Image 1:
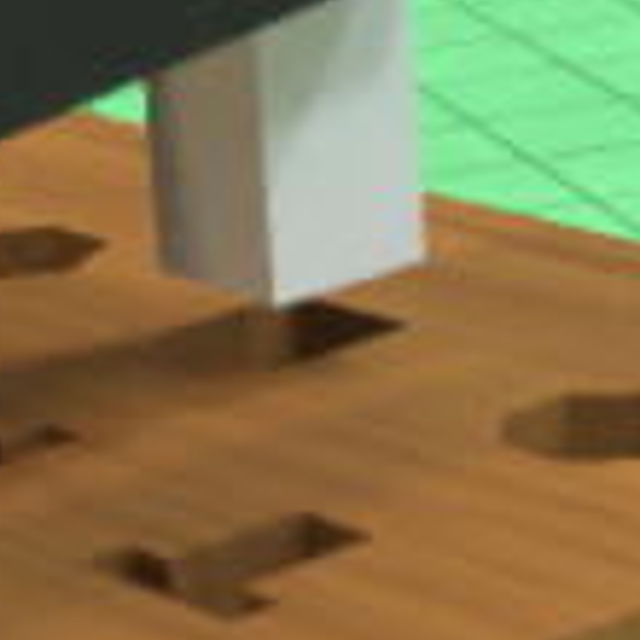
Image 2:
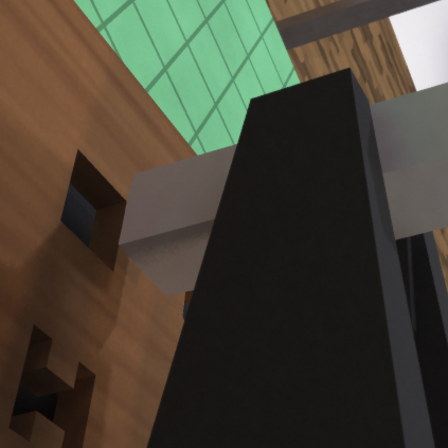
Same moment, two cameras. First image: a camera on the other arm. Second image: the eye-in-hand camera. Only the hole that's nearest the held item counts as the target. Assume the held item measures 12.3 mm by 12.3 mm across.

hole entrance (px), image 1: (280, 331)
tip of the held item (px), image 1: (290, 265)
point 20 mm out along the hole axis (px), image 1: (261, 36)
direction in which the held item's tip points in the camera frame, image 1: [0.10, 0.90, 0.43]
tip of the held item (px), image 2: (150, 235)
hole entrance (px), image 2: (95, 210)
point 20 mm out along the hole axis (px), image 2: (224, 172)
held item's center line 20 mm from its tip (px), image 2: (282, 199)
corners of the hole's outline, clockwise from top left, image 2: (77, 148), (126, 201), (113, 272), (60, 220)
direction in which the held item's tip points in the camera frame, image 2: [-0.92, 0.26, 0.29]
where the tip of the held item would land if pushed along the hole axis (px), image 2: (112, 245)
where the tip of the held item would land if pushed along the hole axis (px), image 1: (296, 355)

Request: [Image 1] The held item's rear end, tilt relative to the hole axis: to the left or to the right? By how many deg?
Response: 0 deg

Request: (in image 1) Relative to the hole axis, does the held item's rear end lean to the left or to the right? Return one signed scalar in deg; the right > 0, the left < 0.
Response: 0

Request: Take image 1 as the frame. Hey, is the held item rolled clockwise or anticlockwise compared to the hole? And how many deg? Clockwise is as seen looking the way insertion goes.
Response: 2 deg clockwise

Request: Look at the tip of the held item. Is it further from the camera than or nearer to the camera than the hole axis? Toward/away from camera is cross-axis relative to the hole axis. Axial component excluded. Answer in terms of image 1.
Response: nearer

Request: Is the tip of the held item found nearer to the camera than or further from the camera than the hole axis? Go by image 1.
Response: nearer

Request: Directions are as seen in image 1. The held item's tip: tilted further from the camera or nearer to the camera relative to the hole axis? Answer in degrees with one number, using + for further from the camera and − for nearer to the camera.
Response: 0

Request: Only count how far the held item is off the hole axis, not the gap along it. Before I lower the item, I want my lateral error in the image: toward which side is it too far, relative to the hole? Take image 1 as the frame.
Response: The right.

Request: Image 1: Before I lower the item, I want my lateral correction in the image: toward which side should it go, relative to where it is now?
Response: The left.
